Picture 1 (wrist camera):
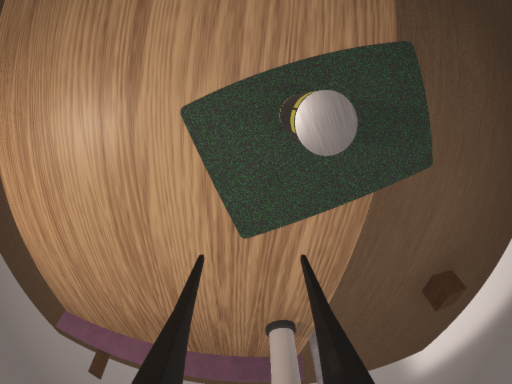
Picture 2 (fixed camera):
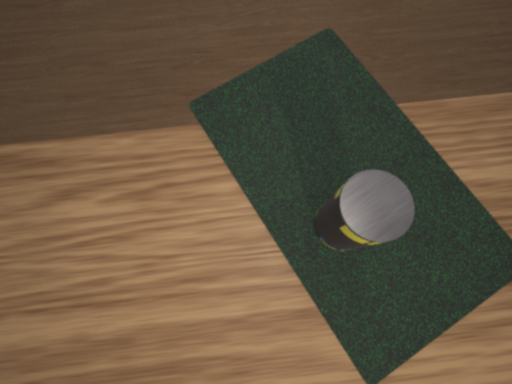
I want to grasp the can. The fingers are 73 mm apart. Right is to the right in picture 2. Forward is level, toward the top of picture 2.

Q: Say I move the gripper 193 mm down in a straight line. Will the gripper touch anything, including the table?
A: No
